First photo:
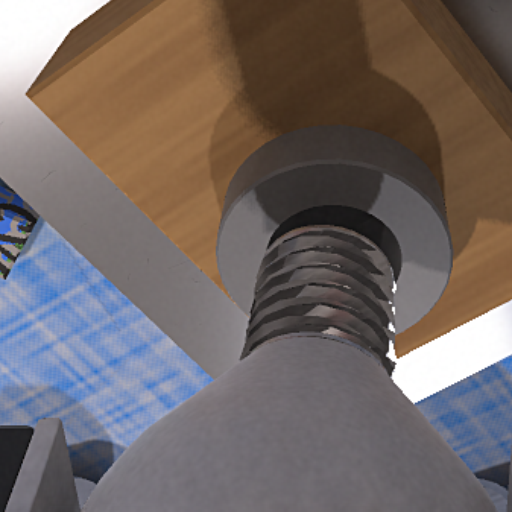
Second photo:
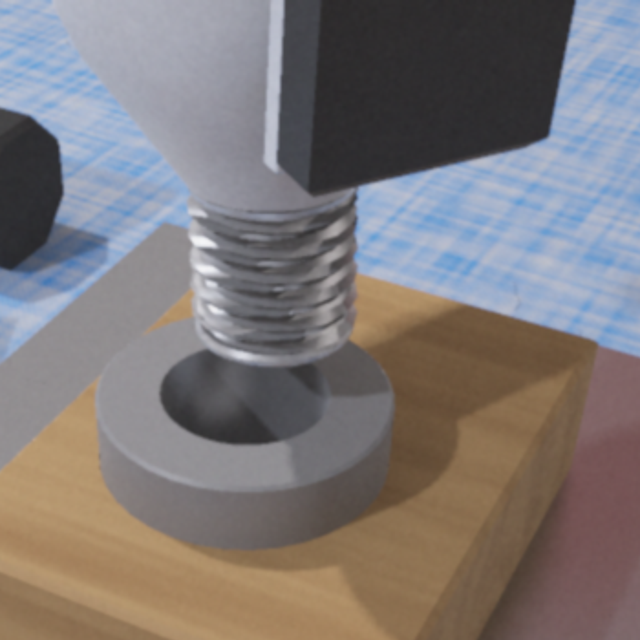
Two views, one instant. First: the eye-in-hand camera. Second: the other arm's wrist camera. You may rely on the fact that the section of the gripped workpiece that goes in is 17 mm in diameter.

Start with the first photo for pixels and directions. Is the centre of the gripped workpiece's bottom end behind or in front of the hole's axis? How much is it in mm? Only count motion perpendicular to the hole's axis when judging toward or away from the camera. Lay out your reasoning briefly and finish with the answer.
The first photo: leading end at [326, 275], hole at [333, 260]
The second photo: leading end at [274, 327], hole at [245, 392]
Let g be the gap along the axis, d the offset away from the first photo's camera, and s the offset to the right in the first photo
s ≈ -0.9 mm
In the first photo it looks 1.7 mm out along the axis: 0.67 g + 0.74 d = 1.7
In the second photo it looks 6.7 mm out along the axis: 0.81 g - 0.25 d - 0.53 s = 6.7
Solving: g = 6.6 mm, d = -3.6 mm
Answer: in front, 3.6 mm
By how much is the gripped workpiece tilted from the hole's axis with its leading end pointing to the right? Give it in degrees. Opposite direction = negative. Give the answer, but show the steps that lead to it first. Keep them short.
Leading end at [326, 275]
20 mm back along its center line: [311, 425]
If it were straight, that would be at [323, 423]
The difference has a component of 12.2 px to the left
At about 10.07 px/mm, that's 12.2 / 10.07 = 1.2 mm
Its rear end leans asin(1.2 / 20) = 3° that way, so its leading end points to the right
Answer: 3
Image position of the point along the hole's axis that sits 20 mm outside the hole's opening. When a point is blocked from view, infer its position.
[332, 392]
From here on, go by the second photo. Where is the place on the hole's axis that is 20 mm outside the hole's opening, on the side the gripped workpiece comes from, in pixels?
[247, 220]
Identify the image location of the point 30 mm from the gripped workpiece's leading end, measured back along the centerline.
[269, 32]
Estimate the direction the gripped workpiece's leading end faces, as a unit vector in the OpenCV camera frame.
[0.02, 0.77, 0.64]
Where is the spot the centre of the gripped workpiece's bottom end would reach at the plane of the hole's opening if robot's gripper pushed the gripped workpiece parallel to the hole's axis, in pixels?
[273, 379]
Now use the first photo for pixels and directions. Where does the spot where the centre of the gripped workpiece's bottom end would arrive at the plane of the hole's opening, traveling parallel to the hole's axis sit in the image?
[327, 238]
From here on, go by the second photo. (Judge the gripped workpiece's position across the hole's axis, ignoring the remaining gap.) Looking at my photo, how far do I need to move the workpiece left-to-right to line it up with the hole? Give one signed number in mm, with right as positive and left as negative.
-2.9 mm
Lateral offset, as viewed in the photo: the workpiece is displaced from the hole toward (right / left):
Right
